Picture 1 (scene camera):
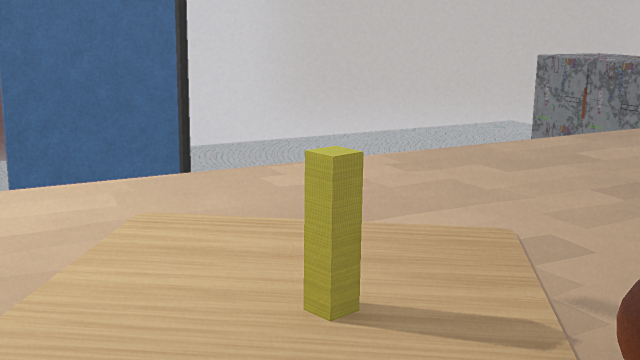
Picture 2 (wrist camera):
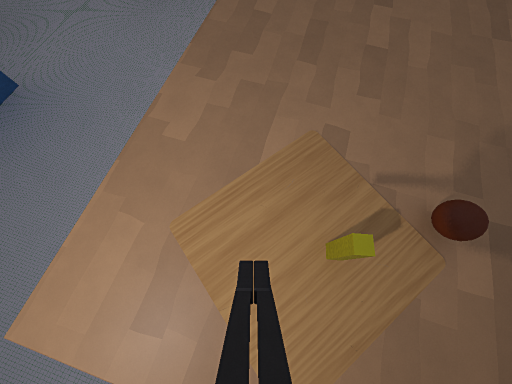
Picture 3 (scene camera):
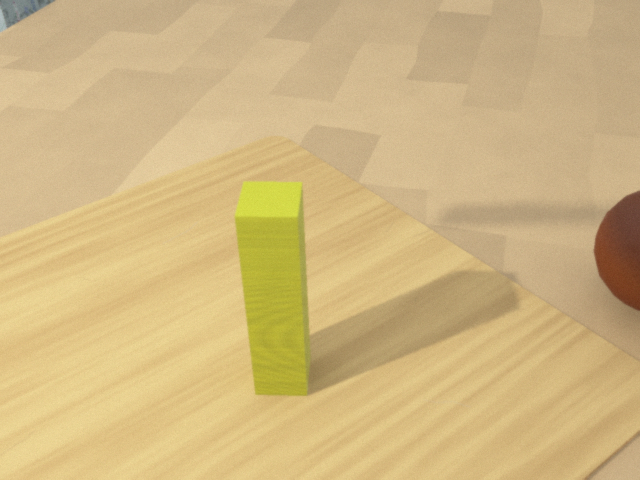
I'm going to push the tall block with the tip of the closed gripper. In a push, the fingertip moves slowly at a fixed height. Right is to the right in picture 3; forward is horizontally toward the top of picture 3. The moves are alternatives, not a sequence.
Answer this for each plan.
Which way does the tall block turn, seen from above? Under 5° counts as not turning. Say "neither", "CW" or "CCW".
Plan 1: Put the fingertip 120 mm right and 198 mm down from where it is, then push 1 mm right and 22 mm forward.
neither
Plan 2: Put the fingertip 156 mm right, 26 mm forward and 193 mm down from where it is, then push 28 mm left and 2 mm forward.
neither
